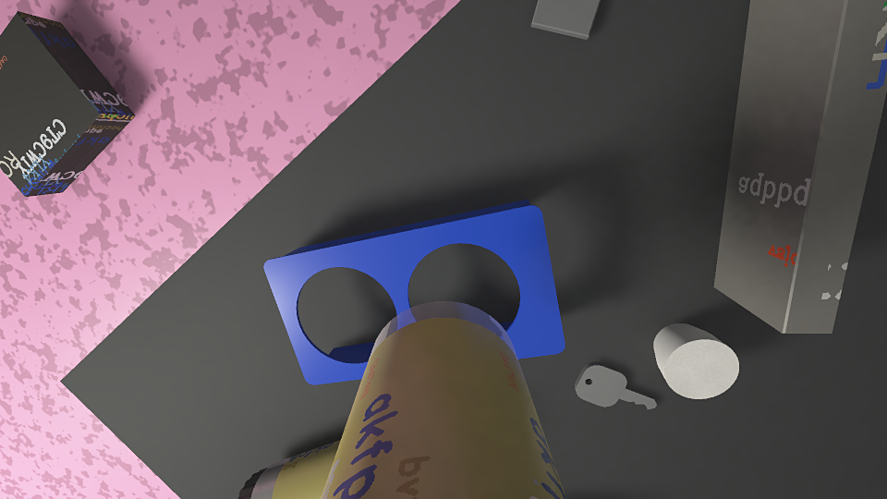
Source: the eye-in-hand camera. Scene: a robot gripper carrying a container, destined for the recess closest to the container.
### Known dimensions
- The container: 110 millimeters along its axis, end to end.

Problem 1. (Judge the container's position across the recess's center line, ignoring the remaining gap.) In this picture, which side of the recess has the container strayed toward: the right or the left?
It has strayed toward the left.

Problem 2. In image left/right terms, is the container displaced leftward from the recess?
Yes

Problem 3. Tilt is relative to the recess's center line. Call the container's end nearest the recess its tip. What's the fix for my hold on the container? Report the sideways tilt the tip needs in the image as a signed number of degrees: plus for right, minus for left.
8°

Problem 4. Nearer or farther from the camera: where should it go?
nearer

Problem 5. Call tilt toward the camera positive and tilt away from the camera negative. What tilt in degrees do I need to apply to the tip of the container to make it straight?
+2°

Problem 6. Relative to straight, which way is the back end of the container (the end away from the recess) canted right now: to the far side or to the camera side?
Camera side
